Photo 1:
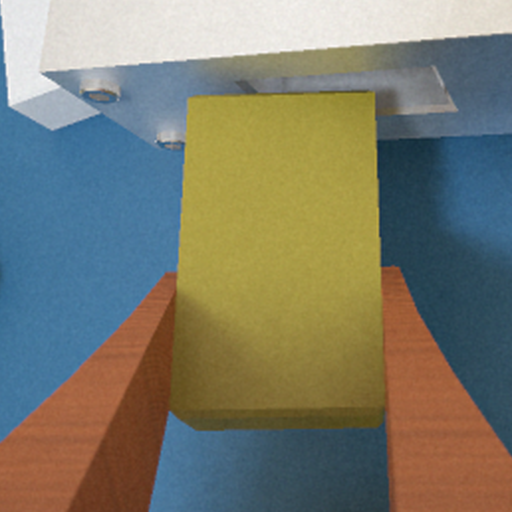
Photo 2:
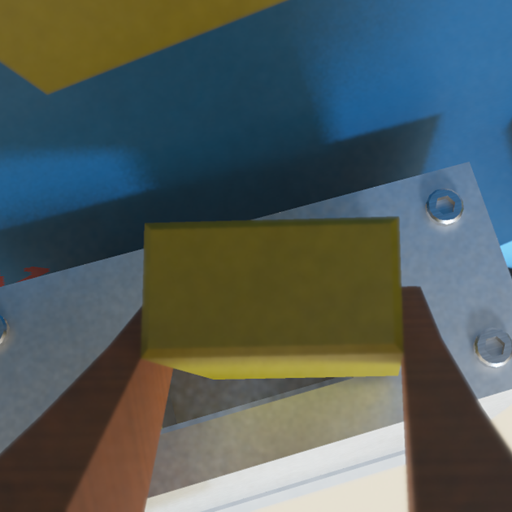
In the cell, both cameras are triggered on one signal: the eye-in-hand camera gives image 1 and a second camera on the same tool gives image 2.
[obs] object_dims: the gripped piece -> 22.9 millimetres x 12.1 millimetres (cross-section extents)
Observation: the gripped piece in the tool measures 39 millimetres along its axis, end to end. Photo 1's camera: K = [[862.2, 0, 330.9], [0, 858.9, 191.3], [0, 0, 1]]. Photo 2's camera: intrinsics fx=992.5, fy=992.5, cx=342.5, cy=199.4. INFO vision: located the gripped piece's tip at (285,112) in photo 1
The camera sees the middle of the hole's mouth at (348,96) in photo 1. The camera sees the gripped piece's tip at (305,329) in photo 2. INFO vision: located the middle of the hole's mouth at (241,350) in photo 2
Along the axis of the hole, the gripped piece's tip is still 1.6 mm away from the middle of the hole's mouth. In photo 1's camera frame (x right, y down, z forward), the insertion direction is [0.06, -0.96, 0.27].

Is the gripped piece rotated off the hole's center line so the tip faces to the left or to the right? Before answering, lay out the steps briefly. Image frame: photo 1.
Tip at (285,112)
30 mm back along its center line: (283,342)
If it were straight, that would be at (266,346)
The difference has a component of 17.4 px to the right
At about 8.51 px/mm, that's 17.4 / 8.51 = 2.0 mm
Its back end leans asin(2.0 / 30) = 4° that way, so its tip points to the left
Answer: Left

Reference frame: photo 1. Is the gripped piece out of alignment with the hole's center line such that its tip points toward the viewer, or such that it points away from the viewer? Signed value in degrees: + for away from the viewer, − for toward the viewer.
7

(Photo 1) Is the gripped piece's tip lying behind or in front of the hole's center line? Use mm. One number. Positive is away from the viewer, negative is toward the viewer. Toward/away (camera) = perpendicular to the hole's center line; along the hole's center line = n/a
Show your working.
Tip at (285,112), hole at (348,96)
Gap along the axis ≈ 1.6 mm
Pushed straight in, it lands at (286,100)
Its miss has a component of 8.9 px away from the viewer
Scale that way ≈ 2.9 px/mm
Offset = 8.9 / 2.9 = 3.1 mm
Answer: 3.1

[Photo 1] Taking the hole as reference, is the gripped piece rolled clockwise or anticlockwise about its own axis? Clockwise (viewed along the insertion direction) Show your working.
Across its tip, its midline runs from (203,114) to (368,109)
Matched to the hole, that would run from (210,124) to (365,99)
So it's rolled about 16° clockwise
Answer: Clockwise

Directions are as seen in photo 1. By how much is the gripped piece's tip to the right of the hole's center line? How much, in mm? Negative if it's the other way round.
-7.8

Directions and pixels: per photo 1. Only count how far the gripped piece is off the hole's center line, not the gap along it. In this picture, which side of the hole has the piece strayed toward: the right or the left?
It has strayed toward the left.
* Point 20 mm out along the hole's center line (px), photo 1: (338,251)
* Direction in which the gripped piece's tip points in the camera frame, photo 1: [-0.01, -0.92, 0.38]
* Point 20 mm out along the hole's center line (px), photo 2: (230,315)
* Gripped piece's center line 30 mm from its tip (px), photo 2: (281,299)
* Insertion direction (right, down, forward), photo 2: [-0.03, 0.34, 0.94]
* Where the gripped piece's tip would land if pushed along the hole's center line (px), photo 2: (305,331)
